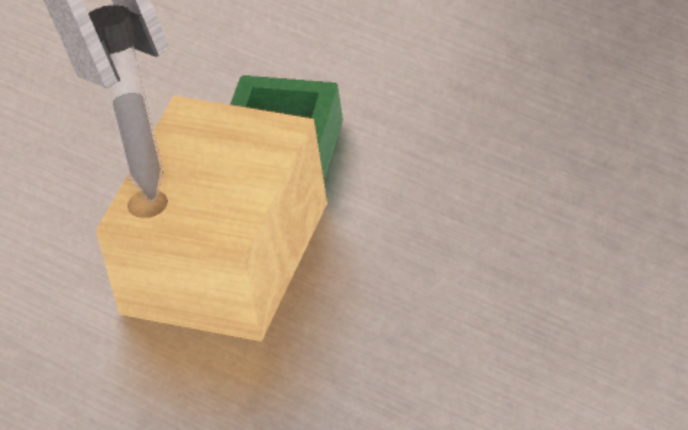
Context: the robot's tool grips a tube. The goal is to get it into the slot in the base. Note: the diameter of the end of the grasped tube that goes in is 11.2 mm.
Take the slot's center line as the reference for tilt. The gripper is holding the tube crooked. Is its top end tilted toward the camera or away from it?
away
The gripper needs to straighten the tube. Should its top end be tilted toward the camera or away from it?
toward
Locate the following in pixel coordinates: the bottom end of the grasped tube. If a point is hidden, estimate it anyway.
(152, 199)
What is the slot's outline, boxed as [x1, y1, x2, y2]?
[127, 189, 167, 218]
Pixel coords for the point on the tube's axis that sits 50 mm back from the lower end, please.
(119, 66)
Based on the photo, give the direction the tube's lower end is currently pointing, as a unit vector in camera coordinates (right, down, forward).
[0.07, 0.81, 0.58]
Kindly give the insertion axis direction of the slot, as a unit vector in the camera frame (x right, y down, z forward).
[0.00, 0.69, 0.73]
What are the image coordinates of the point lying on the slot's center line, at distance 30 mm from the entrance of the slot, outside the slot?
(130, 137)
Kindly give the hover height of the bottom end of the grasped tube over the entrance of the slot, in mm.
2 mm
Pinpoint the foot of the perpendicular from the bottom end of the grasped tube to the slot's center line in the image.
(146, 199)
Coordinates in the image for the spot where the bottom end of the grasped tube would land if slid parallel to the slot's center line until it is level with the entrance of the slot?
(153, 203)
